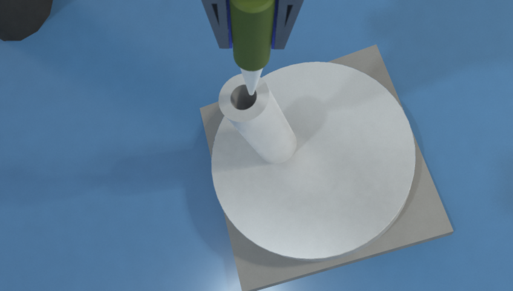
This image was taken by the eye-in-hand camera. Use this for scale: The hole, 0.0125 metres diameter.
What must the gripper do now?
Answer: Swing the gripped dispenser's rear end 16 degrees to the left, pivoting on its tip. Shift the gripped dispenser 0.0041 m to the left and 0.0008 m toward the bottom of the picture. Then push it straight in.
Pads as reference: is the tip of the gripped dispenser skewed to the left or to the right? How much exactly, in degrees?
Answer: 0 degrees
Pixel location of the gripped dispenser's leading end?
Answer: x=251, y=93
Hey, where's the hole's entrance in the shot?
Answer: x=243, y=97
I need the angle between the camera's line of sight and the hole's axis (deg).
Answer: 29 degrees
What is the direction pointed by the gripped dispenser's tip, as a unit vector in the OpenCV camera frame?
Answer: [-0.02, 0.28, 0.96]
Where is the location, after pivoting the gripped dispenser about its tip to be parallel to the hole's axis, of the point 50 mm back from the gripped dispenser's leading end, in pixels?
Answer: x=213, y=34
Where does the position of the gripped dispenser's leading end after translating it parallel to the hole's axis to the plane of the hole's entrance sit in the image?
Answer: x=252, y=94
